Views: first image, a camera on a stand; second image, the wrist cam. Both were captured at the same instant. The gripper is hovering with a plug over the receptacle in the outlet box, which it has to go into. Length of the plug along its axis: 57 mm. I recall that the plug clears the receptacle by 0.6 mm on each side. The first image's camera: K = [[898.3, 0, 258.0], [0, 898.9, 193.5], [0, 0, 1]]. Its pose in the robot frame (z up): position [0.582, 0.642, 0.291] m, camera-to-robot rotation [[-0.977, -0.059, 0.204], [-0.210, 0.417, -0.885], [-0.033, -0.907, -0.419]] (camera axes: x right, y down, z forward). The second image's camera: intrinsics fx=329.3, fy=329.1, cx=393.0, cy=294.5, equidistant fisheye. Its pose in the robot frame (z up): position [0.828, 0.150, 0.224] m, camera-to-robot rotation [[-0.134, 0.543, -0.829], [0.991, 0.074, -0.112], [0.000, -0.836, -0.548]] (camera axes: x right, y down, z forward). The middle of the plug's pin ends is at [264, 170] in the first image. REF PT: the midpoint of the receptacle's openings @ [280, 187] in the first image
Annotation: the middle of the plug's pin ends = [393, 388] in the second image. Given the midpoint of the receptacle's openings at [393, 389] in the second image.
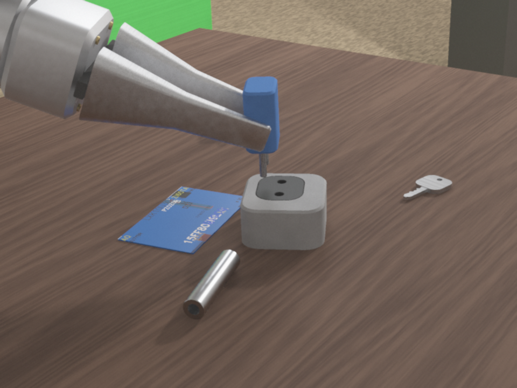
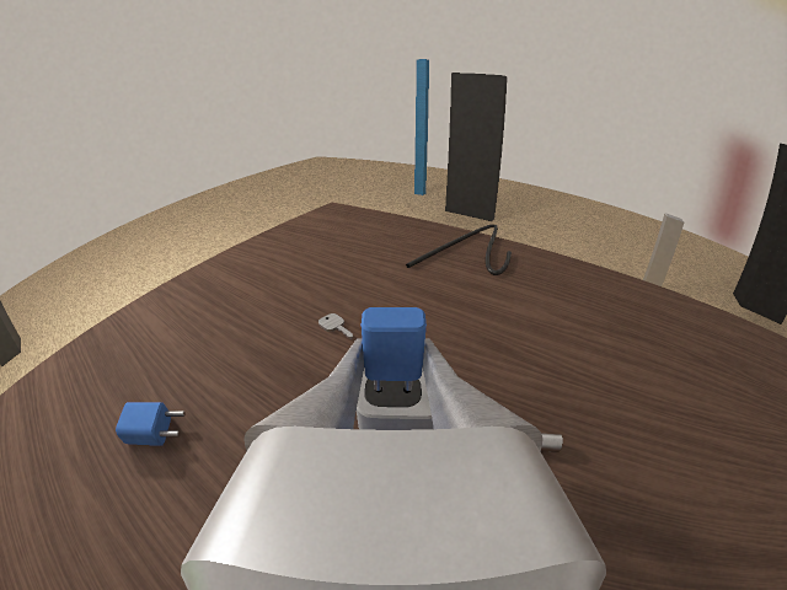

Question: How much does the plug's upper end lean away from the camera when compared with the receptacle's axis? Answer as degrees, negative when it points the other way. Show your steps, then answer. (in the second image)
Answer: If it were straight, the plug would be seen about 40° from end-on
It's seen about 39° from end-on
Its upper end leans 40 - 39 = 1° closer to the camera, so its leading end points farther from the camera
=> -1

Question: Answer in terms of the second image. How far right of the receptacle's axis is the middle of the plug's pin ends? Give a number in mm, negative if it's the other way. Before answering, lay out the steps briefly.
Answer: Leading end at [393, 388], receptacle at [393, 389]
Gap along the axis ≈ 12.1 mm
Pushed straight in, it lands at [393, 400]
Its miss has a component of 0.1 px right
Scale that way ≈ 1.52 px/mm
Offset = 0.1 / 1.52 = 0.1 mm
=> 0.1

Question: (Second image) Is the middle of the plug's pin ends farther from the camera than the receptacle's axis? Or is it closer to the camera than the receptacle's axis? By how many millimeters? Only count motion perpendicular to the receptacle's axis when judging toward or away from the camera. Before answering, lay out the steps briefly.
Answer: The second image: leading end at [393, 388], receptacle at [393, 389]
The first image: leading end at [264, 170], receptacle at [280, 187]
Let g be the gap along the axis, d the offset away from the second image's camera, and s the offset to the right in the second image
s ≈ 0.0 mm
In the second image it looks 0.4 mm out along the axis: 0.65 g + 0.76 d = 0.4
In the first image it looks 11.3 mm out along the axis: 0.91 g - 0.03 d - 0.41 s = 11.3
Solving: g = 12.1 mm, d = -9.8 mm
=> 9.8 mm closer

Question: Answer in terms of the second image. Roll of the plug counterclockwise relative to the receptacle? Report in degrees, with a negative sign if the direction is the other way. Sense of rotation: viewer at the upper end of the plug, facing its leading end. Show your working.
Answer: Across its leading end, its midline runs from [374, 388] to [411, 388]
Matched to the receptacle, that would run from [374, 388] to [411, 389]
So it's rolled about 2° counterclockwise
=> 2
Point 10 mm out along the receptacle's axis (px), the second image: [393, 379]
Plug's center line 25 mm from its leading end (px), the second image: [393, 360]
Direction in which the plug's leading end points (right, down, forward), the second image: [-0.01, 0.83, 0.56]
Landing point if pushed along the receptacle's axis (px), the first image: [265, 187]
